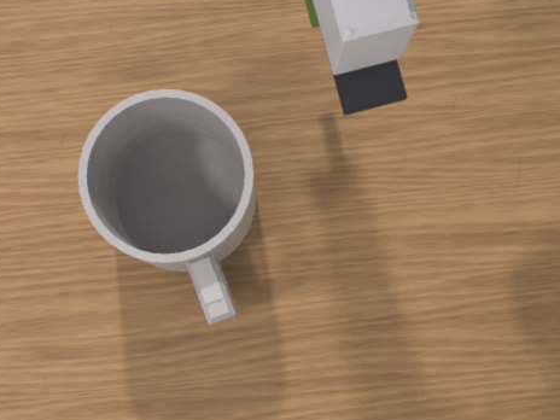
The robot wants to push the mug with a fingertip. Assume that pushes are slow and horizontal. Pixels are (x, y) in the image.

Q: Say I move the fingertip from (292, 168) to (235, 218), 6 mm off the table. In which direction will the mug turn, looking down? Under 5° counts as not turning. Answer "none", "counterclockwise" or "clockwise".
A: clockwise
